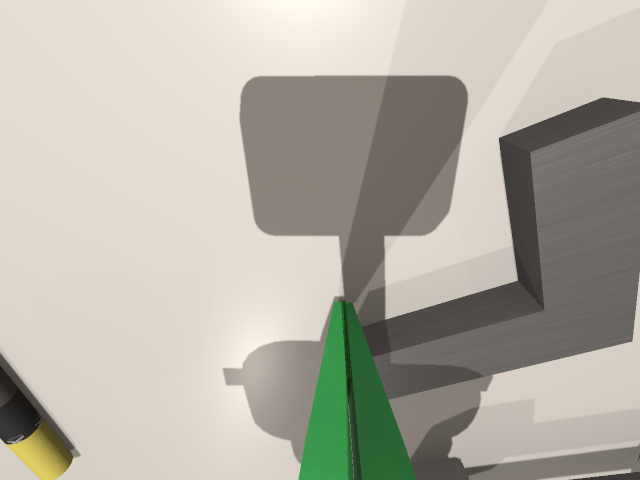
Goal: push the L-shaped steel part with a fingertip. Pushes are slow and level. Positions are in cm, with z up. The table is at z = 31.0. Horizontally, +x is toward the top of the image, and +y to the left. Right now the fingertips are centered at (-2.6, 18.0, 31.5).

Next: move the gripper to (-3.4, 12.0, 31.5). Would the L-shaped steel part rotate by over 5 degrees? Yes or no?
Yes

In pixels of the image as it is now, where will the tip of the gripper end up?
(484, 328)

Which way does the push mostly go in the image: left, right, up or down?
right

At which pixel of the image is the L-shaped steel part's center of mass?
(507, 296)

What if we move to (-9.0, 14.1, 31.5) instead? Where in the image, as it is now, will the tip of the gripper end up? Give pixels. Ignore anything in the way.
(413, 407)
